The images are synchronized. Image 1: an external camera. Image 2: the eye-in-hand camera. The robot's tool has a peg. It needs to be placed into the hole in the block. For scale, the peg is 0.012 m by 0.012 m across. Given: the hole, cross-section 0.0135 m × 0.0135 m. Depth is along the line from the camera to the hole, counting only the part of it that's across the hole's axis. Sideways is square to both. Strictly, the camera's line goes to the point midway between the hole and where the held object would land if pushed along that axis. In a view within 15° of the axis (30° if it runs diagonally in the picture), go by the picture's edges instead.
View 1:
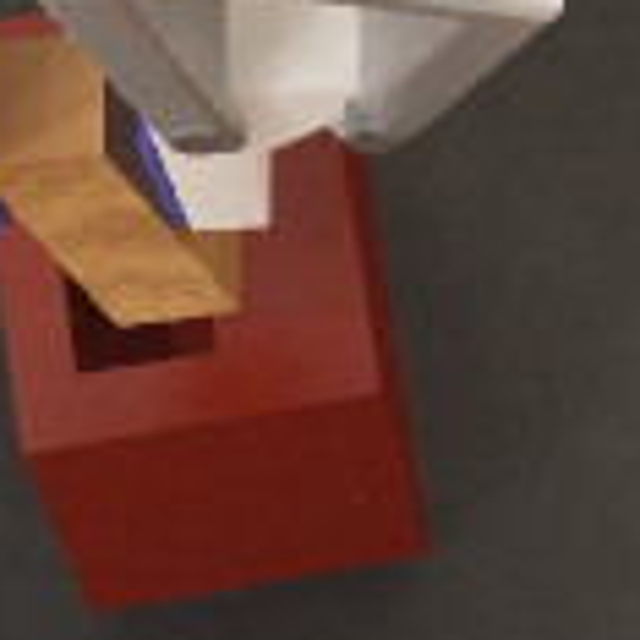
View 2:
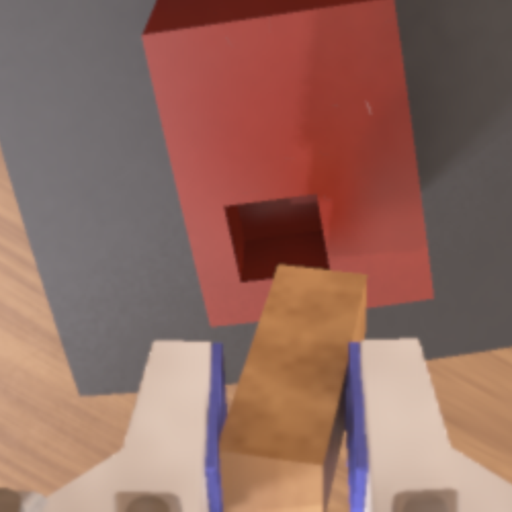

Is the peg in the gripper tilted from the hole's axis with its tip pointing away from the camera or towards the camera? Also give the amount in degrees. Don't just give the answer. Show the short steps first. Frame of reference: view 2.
Tip at [322, 303]
30 mm back along its center line: [276, 467]
If it were straight, that would be at [323, 450]
The difference has a component of 21.3 px away from the camera
At about 6.15 px/mm, that's 21.3 / 6.15 = 3.5 mm
Its back end leans asin(3.5 / 30) = 7° that way, so its tip points towards the camera
So: 7° towards
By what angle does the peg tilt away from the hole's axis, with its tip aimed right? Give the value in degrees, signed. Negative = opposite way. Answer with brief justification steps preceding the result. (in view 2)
Tip at [322, 303]
30 mm back along its center line: [276, 467]
If it were straight, that would be at [323, 450]
The difference has a component of 46.0 px left
At about 8.76 px/mm, that's 46.0 / 8.76 = 5.3 mm
Its back end leans asin(5.3 / 30) = 10° that way, so its tip points right
So: 10
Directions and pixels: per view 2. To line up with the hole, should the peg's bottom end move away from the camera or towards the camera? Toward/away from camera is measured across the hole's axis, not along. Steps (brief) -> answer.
View 2: tip at [322, 303], hole at [277, 239]
View 1: tip at [180, 259], hole at [138, 303]
Let g be the gap along the axis, d the offset away from view 2's camera, and s the offset to the right in view 2
s ≈ 6.5 mm
In view 2 it looks 8.5 mm out along the axis: 0.53 g + 0.85 d - 0.03 s = 8.5
In view 1 it looks 2.6 mm out along the axis: 0.54 g - 0.78 d - 0.3 s = 2.6
Solving: g = 12.2 mm, d = 2.6 mm
So: Towards
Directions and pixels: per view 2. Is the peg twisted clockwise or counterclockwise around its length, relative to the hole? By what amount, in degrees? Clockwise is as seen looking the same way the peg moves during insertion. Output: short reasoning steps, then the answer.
Across its tip, its midline runs from [279, 298] to [366, 307]
Matched to the hole, that would run from [279, 303] to [365, 302]
So it's rolled about 9° clockwise
So: 9° clockwise
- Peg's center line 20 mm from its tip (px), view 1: [98, 167]
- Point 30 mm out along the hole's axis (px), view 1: [72, 130]
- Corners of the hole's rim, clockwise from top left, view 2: [223, 206], [316, 193], [330, 271], [240, 282]
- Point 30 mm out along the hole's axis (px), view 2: [270, 366]
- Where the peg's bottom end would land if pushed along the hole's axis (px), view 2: [321, 256]
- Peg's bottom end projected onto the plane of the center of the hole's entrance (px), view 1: [204, 326]
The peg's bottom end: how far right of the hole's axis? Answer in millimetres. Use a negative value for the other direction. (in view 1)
5.1
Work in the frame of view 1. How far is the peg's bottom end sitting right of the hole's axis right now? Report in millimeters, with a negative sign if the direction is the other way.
5.1
